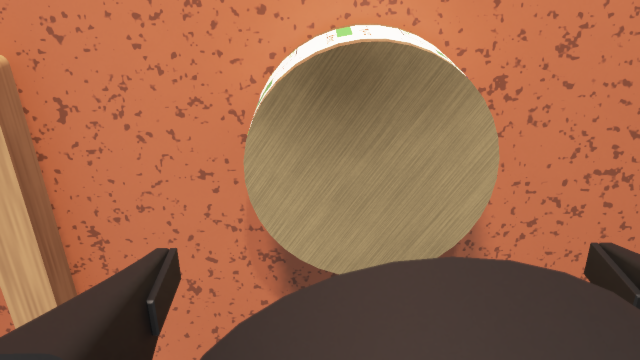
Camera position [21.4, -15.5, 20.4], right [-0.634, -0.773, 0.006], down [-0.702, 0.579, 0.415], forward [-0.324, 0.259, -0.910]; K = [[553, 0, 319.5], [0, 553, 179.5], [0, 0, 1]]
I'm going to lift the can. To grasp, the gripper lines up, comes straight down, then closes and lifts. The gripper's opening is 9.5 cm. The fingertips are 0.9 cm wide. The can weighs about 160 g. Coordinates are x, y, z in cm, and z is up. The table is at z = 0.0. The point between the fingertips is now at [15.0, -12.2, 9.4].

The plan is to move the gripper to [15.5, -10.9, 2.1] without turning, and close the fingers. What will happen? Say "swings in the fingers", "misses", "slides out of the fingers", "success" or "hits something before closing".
hits something before closing

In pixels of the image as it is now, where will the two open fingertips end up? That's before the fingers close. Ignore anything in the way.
[188, 162] and [454, 159]
